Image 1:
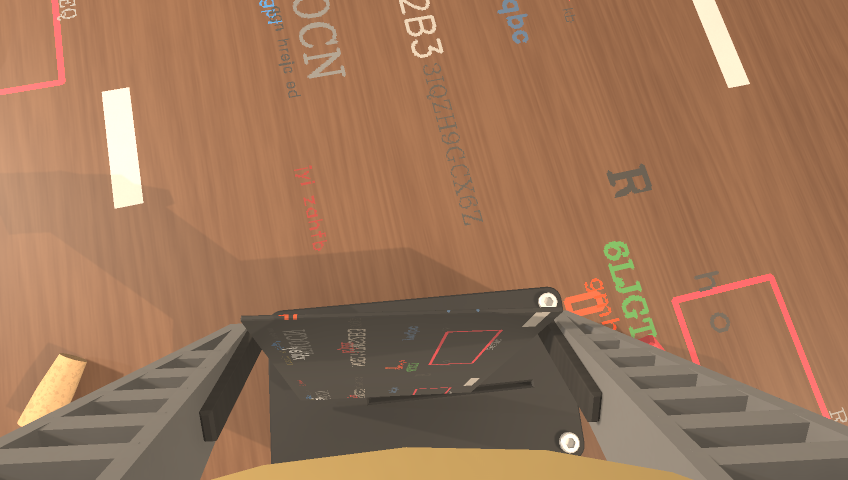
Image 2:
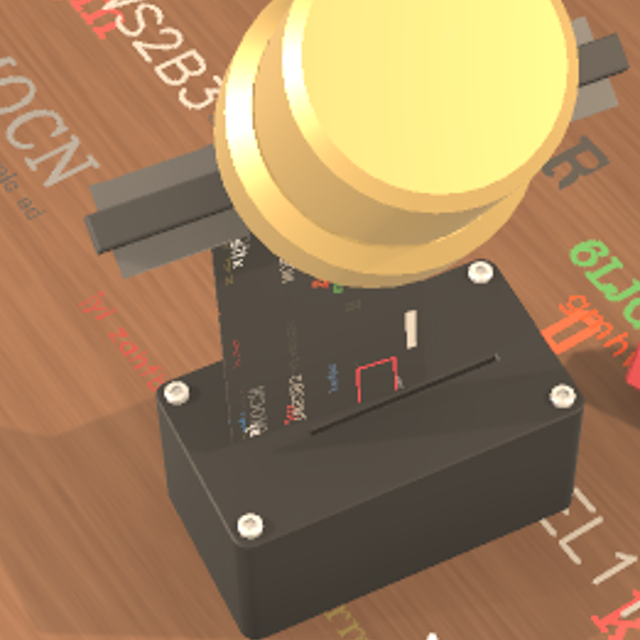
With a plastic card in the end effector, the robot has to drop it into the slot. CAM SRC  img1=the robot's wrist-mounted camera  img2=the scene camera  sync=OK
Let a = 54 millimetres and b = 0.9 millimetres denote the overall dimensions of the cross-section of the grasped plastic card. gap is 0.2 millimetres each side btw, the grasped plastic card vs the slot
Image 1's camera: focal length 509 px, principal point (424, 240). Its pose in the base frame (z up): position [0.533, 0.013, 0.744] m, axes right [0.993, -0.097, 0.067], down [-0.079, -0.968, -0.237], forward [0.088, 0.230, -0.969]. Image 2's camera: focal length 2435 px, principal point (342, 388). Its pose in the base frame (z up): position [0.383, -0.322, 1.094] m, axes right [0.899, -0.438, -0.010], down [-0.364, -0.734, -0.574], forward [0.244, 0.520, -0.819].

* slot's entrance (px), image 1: (451, 392)
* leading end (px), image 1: (387, 395)
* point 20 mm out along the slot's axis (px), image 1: (459, 395)
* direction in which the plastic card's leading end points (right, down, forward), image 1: [-0.10, 0.43, 0.90]
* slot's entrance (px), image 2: (404, 394)
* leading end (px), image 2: (329, 410)
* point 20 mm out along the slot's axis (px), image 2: (405, 349)
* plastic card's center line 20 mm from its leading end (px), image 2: (325, 353)
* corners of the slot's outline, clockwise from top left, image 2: (312, 429), (491, 356), (494, 360), (315, 433)
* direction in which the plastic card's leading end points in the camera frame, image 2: [0.05, 0.73, 0.68]
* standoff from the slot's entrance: 4.3 mm
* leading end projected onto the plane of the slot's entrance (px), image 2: (329, 419)
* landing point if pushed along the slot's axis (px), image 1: (387, 394)
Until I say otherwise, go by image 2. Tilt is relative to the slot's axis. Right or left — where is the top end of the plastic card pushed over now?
It is pushed over to the left.
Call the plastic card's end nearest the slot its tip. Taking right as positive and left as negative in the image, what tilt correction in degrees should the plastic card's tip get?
-2°
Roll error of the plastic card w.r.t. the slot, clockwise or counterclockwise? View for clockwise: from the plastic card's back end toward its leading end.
clockwise
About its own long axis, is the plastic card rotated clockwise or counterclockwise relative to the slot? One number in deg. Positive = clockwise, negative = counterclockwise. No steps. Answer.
+3
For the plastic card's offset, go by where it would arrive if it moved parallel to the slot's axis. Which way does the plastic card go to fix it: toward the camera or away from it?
Away from the camera, 8.0 mm.
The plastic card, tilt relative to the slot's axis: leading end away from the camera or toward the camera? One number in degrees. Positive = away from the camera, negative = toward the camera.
-12
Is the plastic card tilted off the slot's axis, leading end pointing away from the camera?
no
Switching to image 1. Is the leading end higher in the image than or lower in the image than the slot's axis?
lower
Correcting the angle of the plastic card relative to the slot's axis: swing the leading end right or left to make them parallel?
right
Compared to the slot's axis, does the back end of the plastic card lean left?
no
